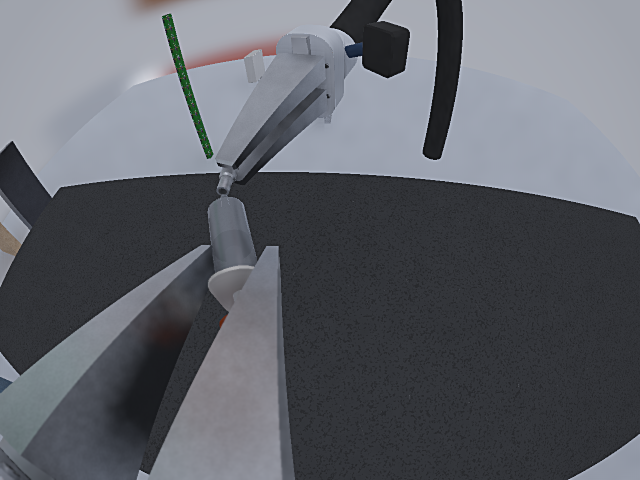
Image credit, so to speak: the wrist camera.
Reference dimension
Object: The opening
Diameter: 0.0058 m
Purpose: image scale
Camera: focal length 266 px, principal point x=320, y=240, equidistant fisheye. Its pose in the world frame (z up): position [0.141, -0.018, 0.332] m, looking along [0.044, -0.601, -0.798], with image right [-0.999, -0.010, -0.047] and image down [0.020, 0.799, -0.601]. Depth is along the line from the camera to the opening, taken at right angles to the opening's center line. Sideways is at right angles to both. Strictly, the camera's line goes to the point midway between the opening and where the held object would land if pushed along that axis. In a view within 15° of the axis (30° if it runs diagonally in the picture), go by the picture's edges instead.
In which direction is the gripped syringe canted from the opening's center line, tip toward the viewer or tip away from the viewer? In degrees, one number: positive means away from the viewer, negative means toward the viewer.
+10.9
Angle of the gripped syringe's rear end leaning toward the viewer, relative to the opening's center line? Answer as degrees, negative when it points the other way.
+10.9
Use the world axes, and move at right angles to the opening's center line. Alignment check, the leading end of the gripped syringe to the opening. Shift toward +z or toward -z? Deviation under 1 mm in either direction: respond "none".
+z
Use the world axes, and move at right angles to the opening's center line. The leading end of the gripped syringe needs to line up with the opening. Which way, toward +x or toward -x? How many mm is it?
+x, 0.6 mm
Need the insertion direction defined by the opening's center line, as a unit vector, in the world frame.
[0.00, -1.00, 0.04]
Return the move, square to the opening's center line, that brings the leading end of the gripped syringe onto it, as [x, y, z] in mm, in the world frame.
[0.6, 0.1, 2.7]
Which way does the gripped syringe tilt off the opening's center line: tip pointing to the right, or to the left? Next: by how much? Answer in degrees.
left, 17.4°
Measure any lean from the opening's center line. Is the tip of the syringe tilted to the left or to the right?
The tip is tilted to the left.
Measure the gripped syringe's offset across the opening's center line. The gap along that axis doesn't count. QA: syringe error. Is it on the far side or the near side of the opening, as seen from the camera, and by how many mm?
Far side, 2.0 mm
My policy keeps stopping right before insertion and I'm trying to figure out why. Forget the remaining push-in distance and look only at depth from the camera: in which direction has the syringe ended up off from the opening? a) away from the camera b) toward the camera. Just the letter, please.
a
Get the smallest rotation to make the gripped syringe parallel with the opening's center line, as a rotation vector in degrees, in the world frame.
[0, -1, -20]
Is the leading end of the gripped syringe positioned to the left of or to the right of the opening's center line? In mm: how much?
right, 1.9 mm
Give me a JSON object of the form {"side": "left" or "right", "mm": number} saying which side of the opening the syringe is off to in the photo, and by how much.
{"side": "right", "mm": 1.9}
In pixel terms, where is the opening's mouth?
x=222, y=191
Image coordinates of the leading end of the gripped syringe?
x=223, y=196
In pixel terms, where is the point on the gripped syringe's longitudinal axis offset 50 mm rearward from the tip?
x=235, y=261
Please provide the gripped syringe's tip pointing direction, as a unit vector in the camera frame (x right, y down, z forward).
[-0.34, -0.77, 0.55]
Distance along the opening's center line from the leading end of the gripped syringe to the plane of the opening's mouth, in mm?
2.3 mm
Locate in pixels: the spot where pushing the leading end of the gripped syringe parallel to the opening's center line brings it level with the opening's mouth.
x=224, y=194
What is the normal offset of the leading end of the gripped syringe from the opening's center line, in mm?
2.8 mm
